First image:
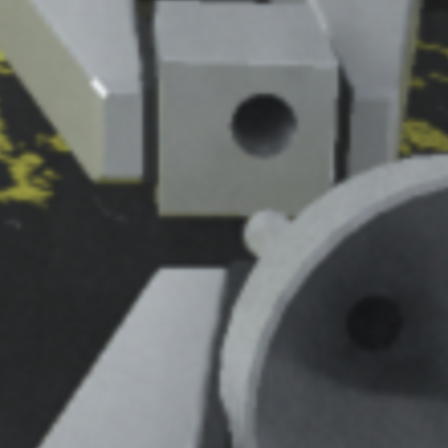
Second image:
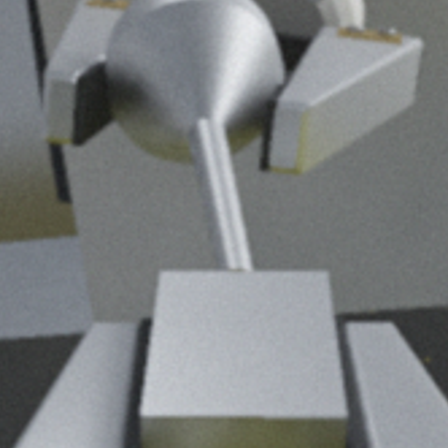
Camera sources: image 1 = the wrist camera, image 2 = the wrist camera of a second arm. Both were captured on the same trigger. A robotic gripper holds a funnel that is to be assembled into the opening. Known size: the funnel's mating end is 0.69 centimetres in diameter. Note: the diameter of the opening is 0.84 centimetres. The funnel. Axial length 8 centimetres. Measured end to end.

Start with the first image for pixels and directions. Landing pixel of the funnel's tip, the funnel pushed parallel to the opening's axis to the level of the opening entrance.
[254, 171]

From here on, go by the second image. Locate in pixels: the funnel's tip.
[236, 282]

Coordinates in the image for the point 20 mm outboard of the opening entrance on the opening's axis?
[230, 262]

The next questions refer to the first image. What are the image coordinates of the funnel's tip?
[268, 234]

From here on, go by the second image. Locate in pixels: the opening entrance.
[228, 324]

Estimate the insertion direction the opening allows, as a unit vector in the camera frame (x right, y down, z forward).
[-0.02, 0.50, -0.87]

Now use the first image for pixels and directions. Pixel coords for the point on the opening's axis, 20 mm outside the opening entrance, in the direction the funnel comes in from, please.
[275, 170]

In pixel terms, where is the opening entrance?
[264, 125]

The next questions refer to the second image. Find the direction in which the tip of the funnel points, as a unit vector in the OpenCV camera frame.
[0.11, 0.62, -0.77]

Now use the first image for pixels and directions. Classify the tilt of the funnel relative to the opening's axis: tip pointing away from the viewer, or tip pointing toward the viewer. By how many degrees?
7 deg away

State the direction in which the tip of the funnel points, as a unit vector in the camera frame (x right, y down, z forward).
[-0.27, -0.25, 0.93]

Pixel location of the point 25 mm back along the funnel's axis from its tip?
[316, 274]

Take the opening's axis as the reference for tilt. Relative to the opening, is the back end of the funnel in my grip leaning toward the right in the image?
Yes

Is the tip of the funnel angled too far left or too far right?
Too far left

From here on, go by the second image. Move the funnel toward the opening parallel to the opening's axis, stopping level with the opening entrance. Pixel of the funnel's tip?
[236, 363]

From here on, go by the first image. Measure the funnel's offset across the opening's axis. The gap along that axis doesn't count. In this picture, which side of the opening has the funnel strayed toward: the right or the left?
It has strayed toward the left.

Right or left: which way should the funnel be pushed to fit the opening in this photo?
It should be pushed to the right.

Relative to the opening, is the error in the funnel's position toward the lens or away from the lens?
Away from the lens

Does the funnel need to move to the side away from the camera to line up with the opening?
No
